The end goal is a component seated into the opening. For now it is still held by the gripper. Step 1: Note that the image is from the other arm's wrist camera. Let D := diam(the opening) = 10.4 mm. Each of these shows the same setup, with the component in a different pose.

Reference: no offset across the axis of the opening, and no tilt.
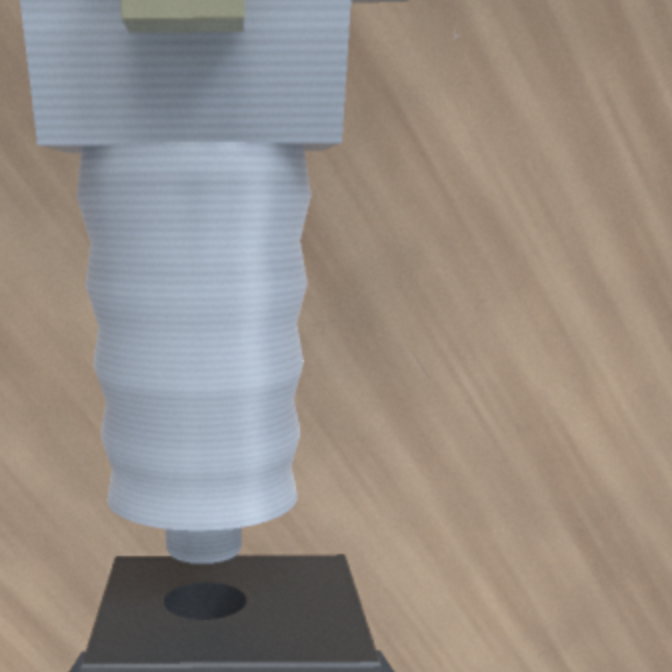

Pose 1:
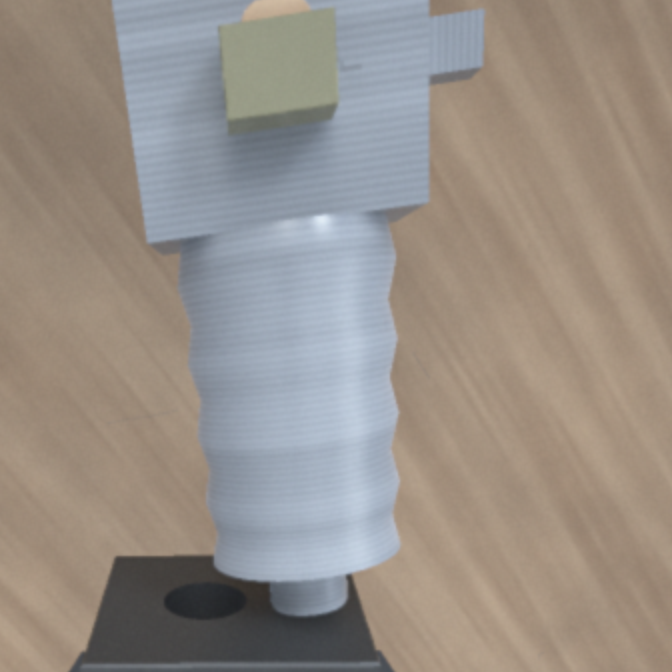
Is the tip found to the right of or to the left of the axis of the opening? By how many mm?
Right, 12.8 mm
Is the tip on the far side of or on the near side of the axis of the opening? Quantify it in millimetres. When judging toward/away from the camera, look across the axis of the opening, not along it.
Near side, 2.0 mm

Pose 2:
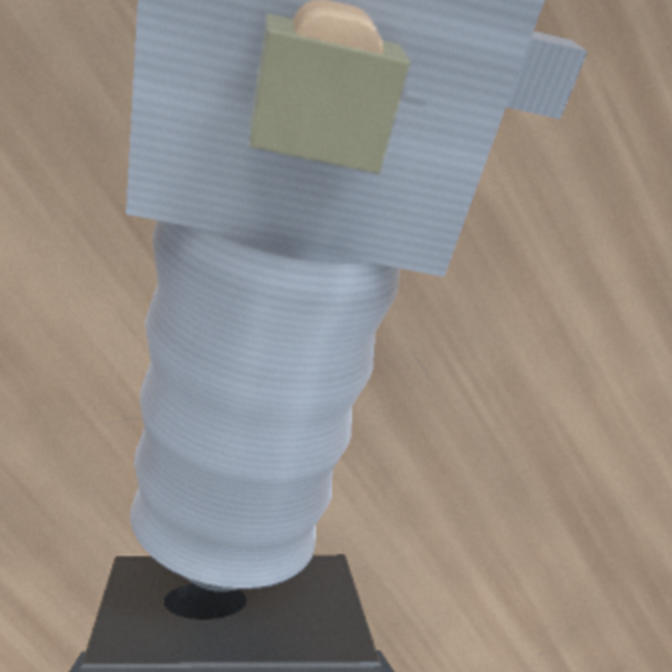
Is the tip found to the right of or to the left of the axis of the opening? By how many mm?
Right, 1.4 mm
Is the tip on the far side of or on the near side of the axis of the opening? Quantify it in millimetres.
Far side, 0.6 mm

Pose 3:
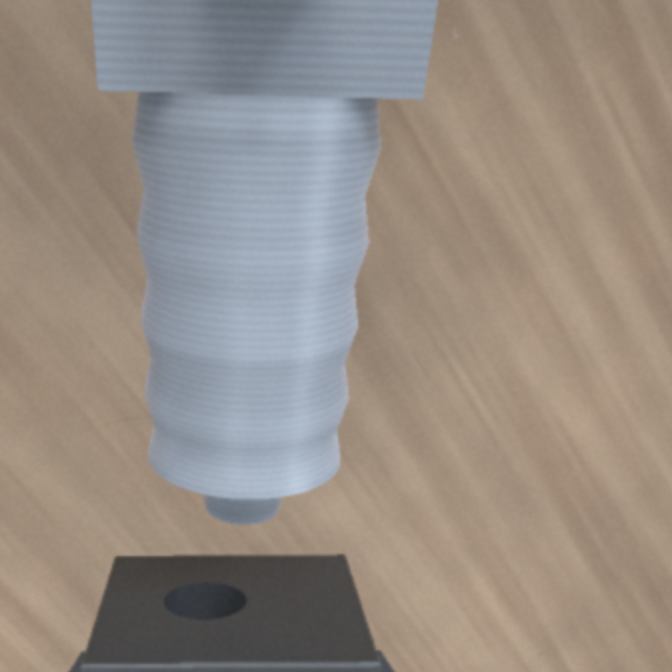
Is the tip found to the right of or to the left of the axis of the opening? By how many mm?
Right, 4.6 mm
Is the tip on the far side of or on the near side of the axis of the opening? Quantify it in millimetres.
Far side, 2.3 mm

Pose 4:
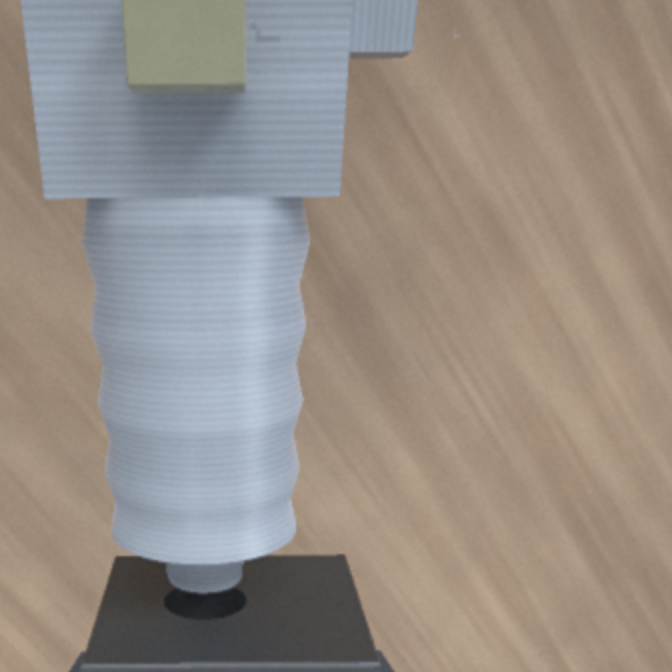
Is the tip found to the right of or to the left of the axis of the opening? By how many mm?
Right, 0.1 mm
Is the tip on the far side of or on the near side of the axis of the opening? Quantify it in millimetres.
Near side, 0.1 mm

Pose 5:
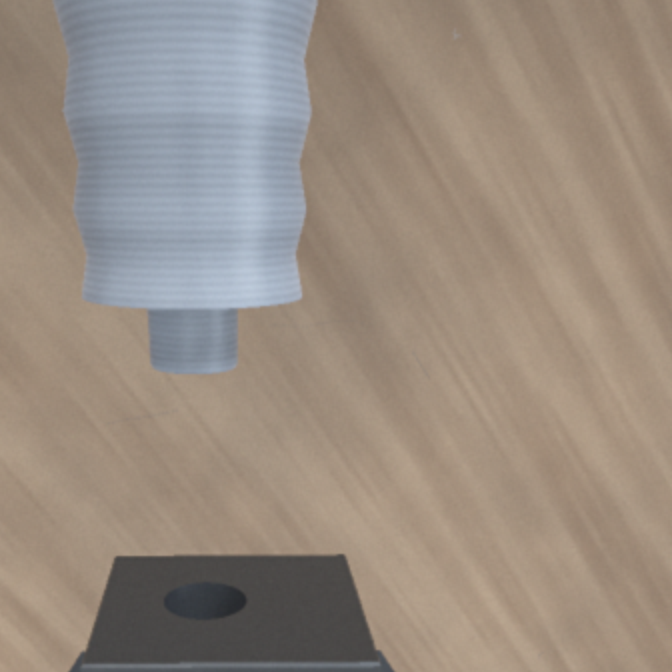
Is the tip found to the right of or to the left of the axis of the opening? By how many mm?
Left, 0.5 mm
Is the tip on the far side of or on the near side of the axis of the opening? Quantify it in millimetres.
Near side, 0.2 mm

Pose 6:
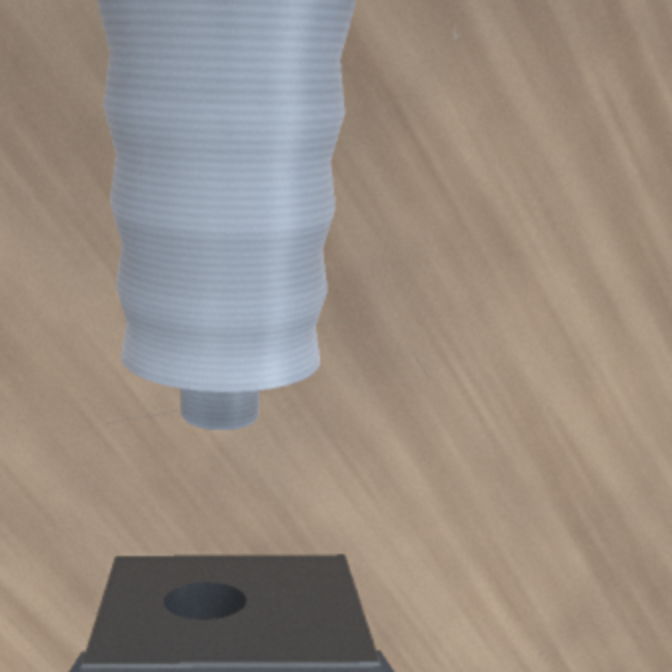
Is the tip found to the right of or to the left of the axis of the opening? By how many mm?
Right, 2.2 mm
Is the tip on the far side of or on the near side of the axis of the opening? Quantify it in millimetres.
Far side, 5.5 mm

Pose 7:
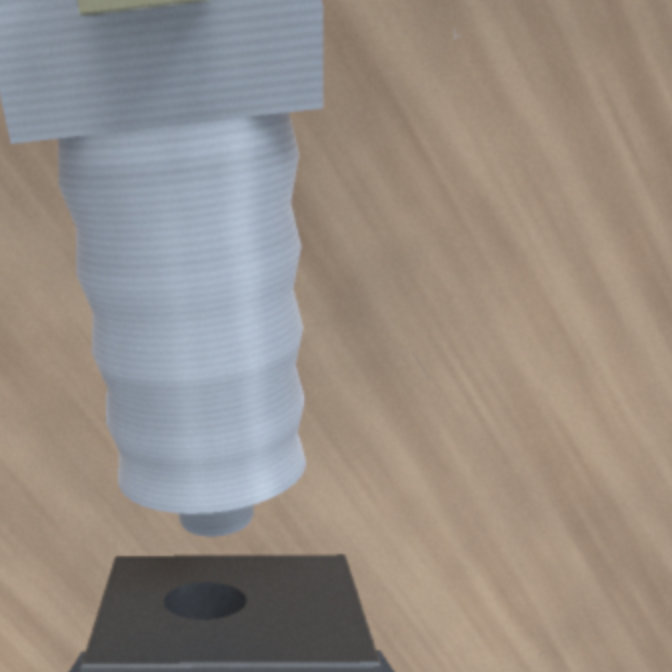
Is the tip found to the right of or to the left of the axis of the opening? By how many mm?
Right, 1.7 mm
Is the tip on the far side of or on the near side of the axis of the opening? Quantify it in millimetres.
Far side, 3.1 mm
